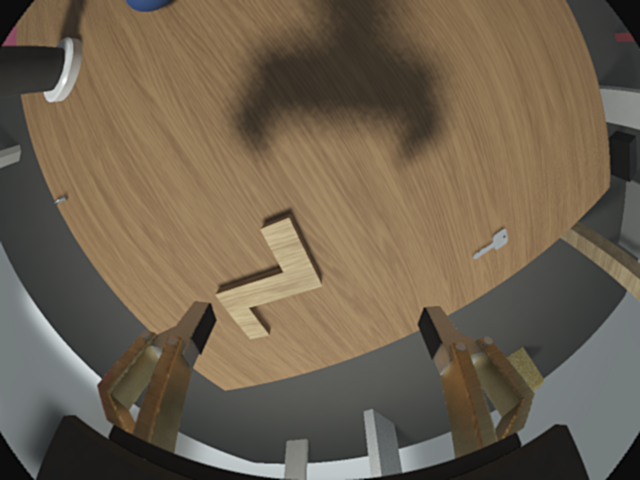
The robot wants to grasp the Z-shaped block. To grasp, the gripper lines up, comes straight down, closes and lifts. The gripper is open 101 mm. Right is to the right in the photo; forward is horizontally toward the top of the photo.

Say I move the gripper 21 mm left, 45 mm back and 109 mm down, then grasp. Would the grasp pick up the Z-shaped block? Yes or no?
Yes

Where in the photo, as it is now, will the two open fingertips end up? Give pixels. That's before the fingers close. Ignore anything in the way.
[246, 269] and [349, 271]

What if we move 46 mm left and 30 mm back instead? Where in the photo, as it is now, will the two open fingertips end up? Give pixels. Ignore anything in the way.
[165, 338] and [326, 357]

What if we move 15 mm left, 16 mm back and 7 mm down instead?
[203, 322] and [383, 330]

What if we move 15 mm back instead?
[221, 331] and [412, 335]

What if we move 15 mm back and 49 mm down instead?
[245, 279] and [391, 282]

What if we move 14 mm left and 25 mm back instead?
[204, 340] and [384, 349]

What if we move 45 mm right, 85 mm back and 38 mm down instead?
[312, 356] and [427, 349]

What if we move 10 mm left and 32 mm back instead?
[214, 348] and [389, 355]

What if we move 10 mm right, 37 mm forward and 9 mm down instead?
[222, 236] and [449, 241]
